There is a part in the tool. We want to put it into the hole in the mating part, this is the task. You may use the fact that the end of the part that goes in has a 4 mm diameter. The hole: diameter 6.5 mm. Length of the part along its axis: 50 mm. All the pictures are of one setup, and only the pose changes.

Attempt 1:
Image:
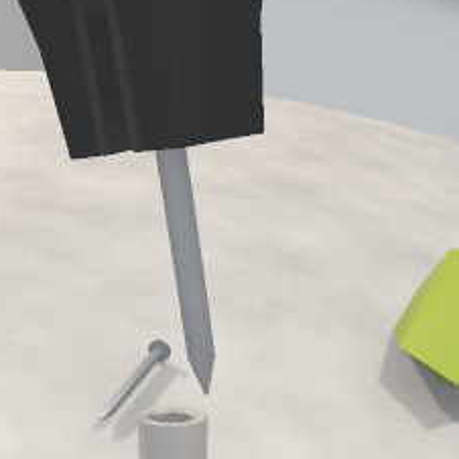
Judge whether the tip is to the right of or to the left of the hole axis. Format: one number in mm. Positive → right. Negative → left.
5.0

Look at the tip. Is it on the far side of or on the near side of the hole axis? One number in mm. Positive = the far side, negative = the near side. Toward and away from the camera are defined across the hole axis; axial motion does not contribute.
0.9
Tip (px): [206, 394]
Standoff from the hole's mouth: 3.1 mm

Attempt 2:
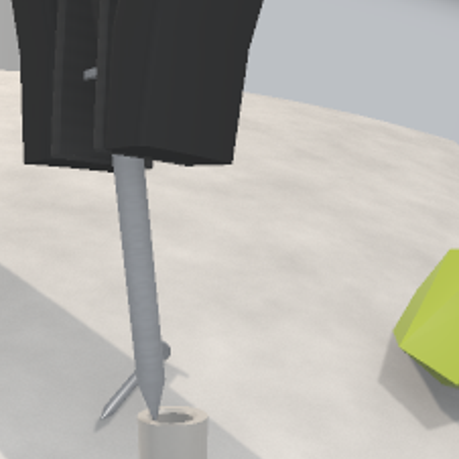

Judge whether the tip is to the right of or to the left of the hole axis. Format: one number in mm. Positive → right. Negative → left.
-2.6

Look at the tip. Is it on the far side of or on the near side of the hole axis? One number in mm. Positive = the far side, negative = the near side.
-2.5
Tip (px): [155, 419]
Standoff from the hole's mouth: 0.2 mm

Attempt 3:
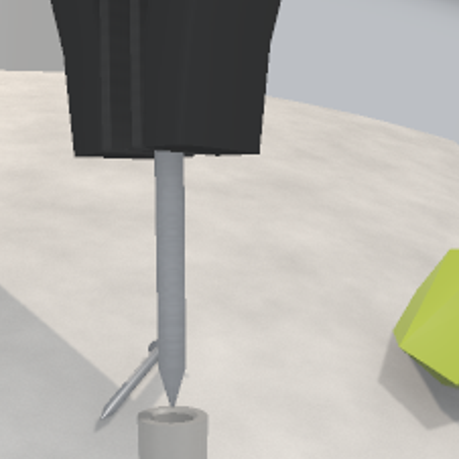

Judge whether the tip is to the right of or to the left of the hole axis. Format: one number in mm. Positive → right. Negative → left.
0.0

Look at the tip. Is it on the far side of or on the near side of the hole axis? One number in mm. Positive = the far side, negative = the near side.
0.0
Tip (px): [172, 407]
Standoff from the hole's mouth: 1.3 mm

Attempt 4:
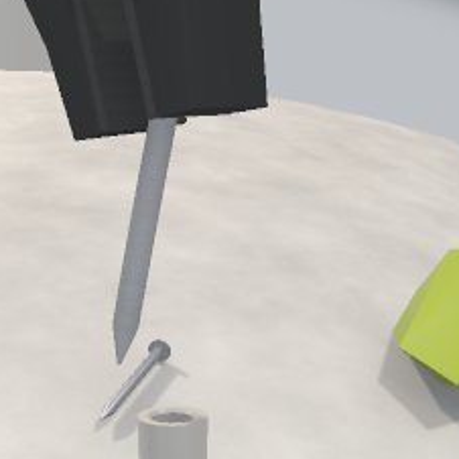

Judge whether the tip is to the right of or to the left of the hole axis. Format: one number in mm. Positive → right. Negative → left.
-7.8

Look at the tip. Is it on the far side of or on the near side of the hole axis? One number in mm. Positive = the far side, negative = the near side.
4.8
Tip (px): [119, 364]
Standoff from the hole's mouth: 7.0 mm

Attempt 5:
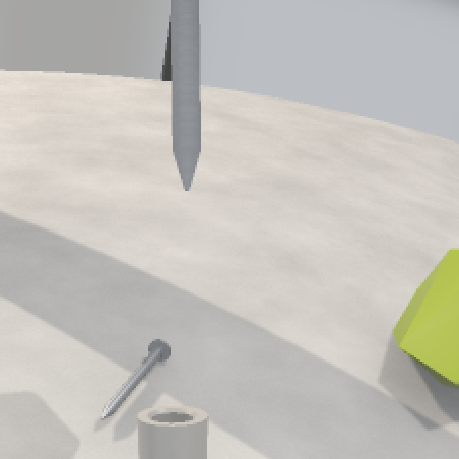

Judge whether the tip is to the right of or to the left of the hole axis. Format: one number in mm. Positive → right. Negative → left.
2.4

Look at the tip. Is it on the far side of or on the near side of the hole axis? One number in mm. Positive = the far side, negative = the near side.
2.6
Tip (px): [187, 190]
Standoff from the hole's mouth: 33.1 mm

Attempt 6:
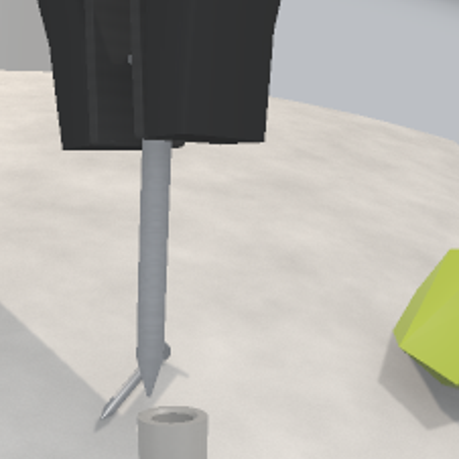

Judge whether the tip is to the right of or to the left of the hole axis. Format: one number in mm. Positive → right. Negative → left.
-3.5

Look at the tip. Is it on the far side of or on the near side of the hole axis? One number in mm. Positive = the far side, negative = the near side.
1.1
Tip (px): [148, 396]
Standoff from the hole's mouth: 2.7 mm

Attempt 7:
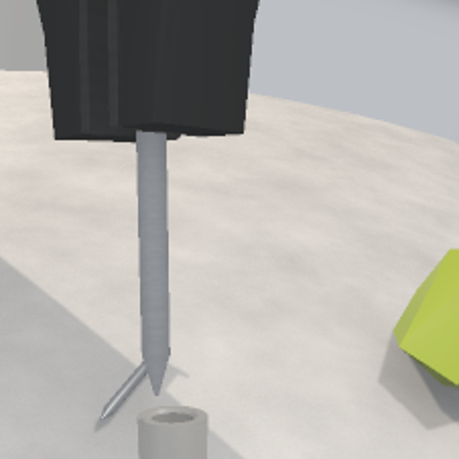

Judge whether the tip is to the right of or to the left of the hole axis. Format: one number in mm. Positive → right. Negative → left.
-2.3

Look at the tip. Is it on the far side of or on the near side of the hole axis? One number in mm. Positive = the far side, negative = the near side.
-2.4
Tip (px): [156, 395]
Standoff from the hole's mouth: 3.8 mm

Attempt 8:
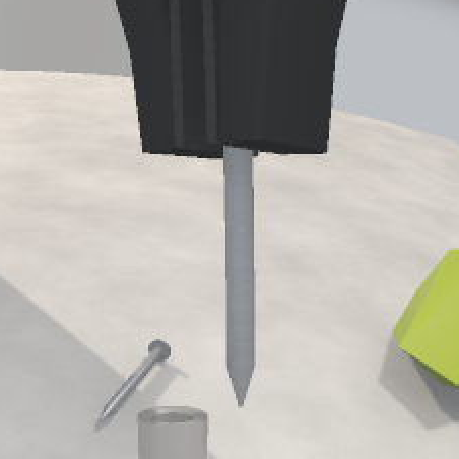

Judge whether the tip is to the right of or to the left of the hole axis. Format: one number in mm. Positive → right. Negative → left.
10.0

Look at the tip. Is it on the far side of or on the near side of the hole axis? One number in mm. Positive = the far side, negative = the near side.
-0.7
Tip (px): [240, 406]
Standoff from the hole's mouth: 1.7 mm
